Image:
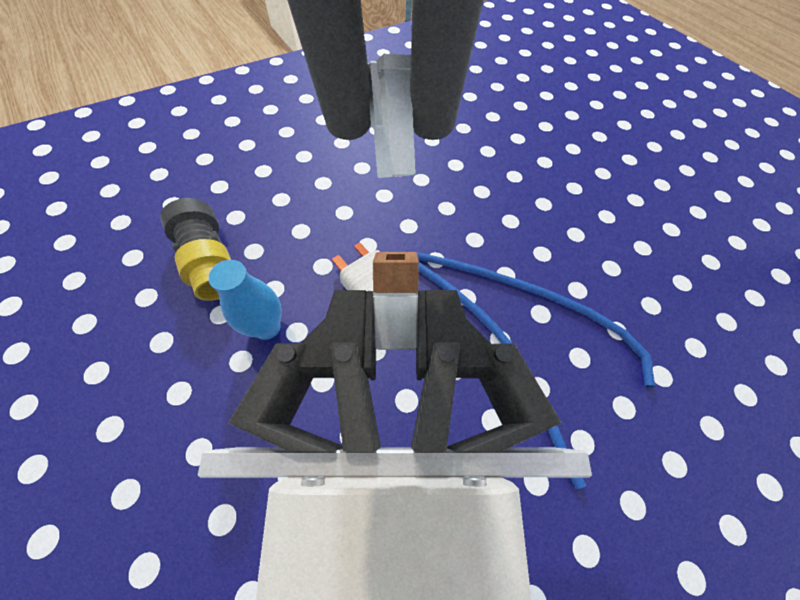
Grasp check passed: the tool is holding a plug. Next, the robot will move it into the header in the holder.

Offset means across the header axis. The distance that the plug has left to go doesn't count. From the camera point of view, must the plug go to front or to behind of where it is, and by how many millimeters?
To behind, 27.4 mm

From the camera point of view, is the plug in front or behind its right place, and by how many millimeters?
In front, 27.4 mm

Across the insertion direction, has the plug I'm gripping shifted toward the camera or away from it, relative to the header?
It has shifted toward the camera.

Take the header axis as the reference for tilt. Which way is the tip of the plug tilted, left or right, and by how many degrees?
Right, 4 degrees
